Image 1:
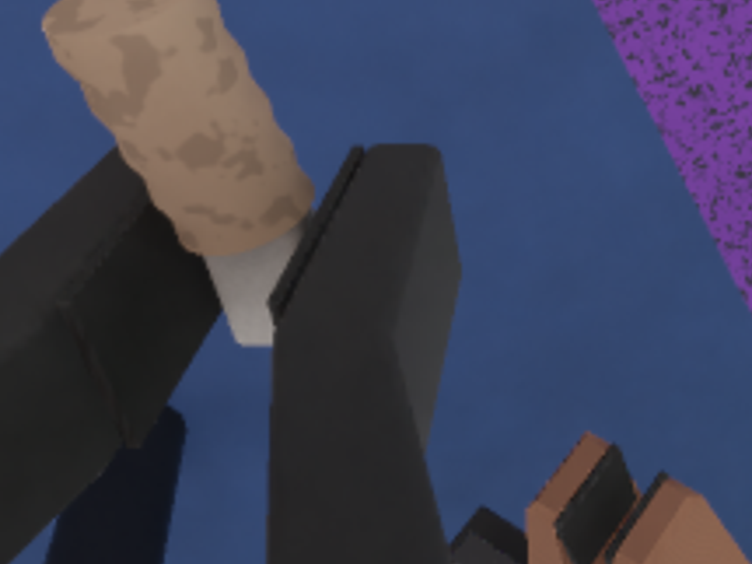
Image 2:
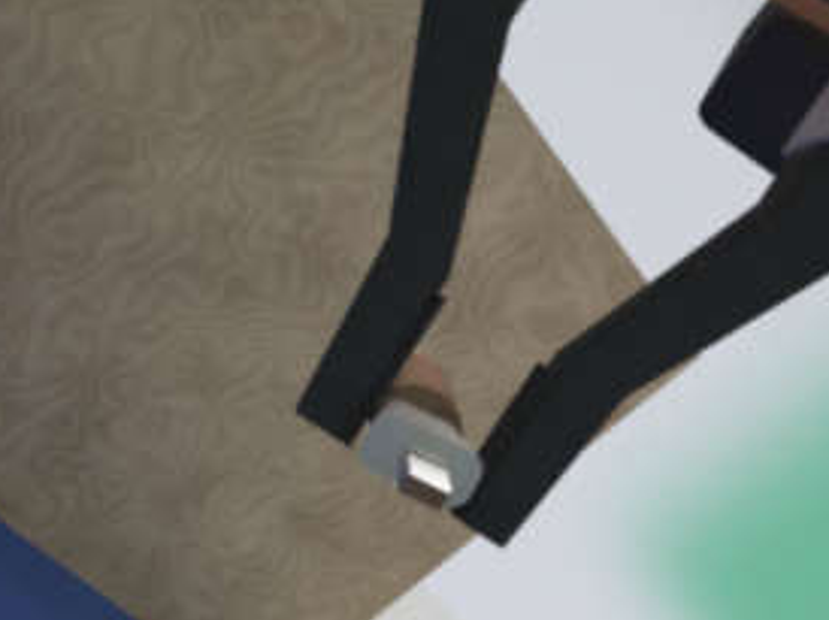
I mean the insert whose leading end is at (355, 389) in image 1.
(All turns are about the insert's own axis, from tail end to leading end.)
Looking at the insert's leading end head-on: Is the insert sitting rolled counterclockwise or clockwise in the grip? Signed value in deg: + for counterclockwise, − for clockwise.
6
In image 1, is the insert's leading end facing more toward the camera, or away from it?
Away
